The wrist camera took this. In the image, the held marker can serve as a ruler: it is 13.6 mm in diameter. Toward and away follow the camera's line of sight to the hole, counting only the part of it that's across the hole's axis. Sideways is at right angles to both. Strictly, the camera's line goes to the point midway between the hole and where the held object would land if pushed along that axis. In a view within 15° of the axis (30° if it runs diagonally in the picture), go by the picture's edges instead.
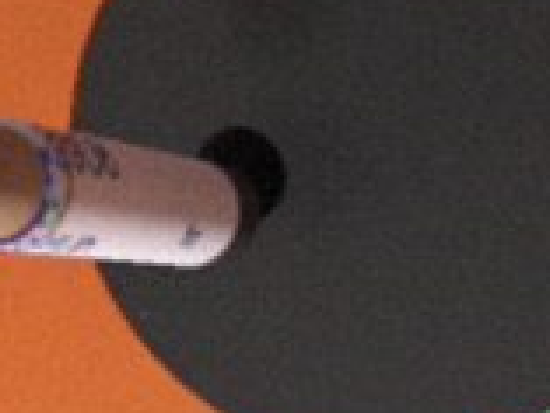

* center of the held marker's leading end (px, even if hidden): (214, 215)
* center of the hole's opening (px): (239, 174)
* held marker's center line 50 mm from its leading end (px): (35, 188)
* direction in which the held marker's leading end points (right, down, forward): [0.48, 0.07, 0.88]
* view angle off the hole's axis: 24°
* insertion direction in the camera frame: [0.49, -0.16, 0.86]
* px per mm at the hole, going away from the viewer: 6.6
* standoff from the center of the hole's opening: 12.6 mm
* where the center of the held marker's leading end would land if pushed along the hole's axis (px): (250, 200)

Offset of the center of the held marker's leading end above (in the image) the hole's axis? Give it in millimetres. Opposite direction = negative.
-3.8

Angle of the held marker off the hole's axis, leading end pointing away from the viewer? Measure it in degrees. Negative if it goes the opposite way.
6

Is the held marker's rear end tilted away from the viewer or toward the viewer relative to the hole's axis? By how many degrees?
toward, 6°

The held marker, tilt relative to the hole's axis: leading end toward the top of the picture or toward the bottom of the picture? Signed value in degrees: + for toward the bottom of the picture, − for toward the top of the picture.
12

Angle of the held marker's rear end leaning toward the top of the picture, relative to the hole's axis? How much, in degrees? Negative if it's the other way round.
12
